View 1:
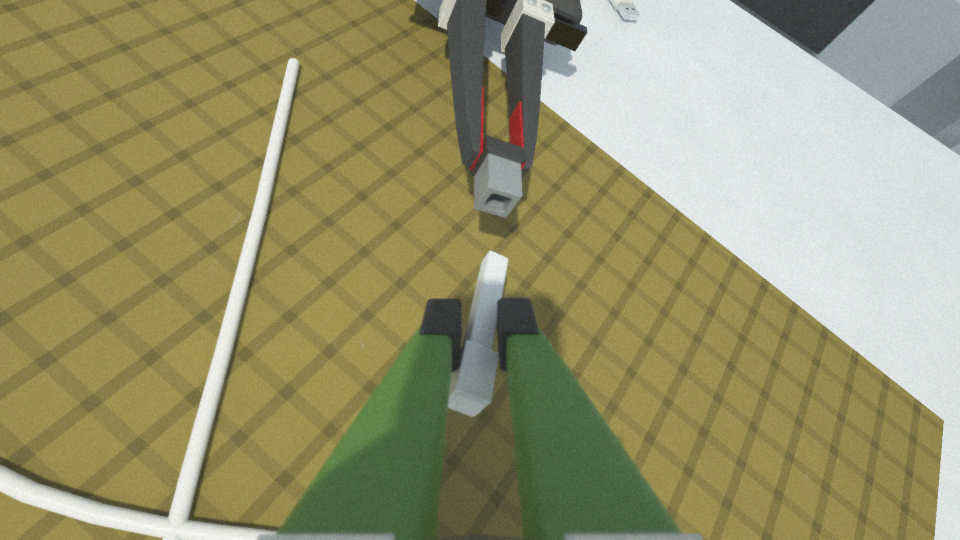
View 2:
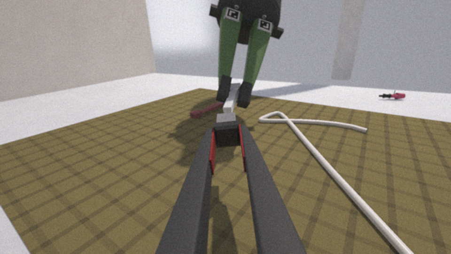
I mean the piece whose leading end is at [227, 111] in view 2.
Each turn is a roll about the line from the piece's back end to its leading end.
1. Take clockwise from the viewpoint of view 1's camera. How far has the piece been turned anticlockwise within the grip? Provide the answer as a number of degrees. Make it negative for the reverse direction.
-25.1
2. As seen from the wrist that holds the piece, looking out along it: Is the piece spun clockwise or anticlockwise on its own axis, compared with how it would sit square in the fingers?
Clockwise
